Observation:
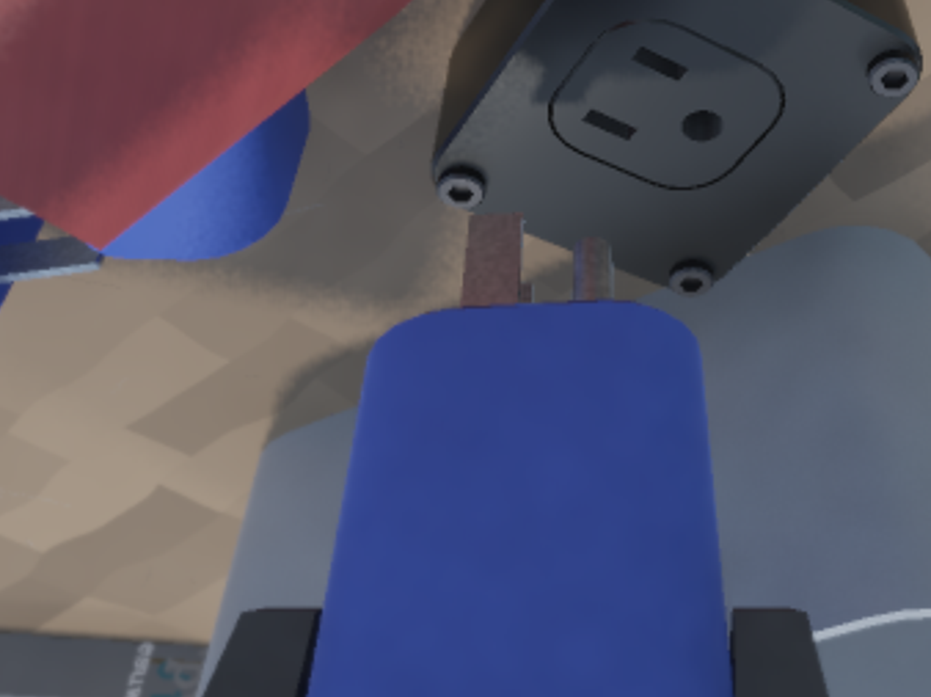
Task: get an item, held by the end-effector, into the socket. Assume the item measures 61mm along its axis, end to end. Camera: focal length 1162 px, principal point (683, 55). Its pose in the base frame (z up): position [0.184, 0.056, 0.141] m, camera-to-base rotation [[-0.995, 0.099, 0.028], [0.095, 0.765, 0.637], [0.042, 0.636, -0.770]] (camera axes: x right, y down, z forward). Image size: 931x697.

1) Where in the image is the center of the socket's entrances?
(666, 109)
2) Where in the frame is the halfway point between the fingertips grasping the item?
(533, 636)
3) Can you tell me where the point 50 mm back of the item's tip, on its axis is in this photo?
(528, 671)
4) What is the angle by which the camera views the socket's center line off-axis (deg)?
42°
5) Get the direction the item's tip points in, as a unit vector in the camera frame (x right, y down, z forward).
[-0.06, -0.62, 0.78]
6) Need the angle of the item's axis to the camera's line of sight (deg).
48°
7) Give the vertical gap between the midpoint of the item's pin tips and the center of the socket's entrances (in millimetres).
21.2 mm
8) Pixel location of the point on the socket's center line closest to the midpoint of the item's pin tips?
(671, 227)
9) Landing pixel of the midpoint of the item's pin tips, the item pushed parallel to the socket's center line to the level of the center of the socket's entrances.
(552, 131)
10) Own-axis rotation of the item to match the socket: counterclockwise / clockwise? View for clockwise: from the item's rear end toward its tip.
clockwise
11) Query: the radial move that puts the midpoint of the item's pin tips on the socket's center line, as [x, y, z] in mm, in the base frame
[-16.0, -1.8, 0.0]
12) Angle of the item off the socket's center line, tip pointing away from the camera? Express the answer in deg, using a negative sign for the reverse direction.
1
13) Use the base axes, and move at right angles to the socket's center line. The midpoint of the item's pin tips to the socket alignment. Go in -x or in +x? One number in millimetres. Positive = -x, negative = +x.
16.0
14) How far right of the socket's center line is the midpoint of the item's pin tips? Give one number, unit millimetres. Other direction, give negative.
-15.5
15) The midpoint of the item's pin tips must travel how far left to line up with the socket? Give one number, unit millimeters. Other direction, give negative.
-15.5
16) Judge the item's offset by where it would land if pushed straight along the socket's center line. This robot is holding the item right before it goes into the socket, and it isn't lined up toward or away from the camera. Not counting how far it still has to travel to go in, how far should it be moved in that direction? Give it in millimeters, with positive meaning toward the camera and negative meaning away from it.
+4.1 mm
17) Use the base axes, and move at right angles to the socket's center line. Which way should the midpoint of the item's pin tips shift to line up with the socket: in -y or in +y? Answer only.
-y
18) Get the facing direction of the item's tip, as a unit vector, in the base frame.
[0.02, 0.01, -1.00]
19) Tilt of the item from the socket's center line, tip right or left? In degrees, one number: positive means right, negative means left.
-1
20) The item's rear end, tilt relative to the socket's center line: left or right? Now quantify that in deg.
right, 1°
